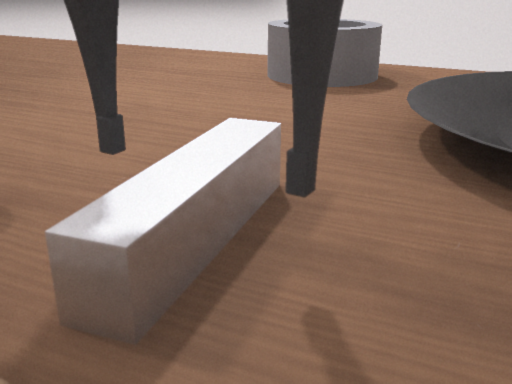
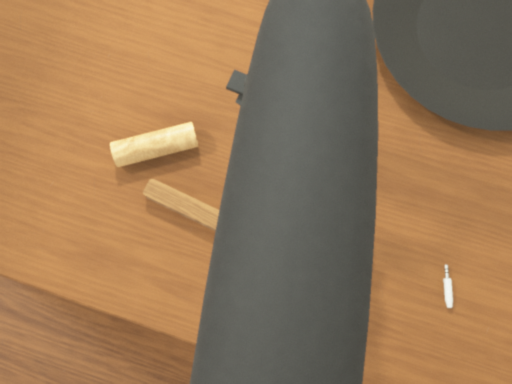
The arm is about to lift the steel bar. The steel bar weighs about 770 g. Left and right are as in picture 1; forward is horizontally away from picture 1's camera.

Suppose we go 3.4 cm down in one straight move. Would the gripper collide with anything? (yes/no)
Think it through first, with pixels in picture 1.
Path of the gripper's tip: (197, 169) to (200, 251)
Height above the table: 2.9 cm to -0.5 cm
After 2.9 cm, a finger hits the table at (119, 213).
Answer: yes
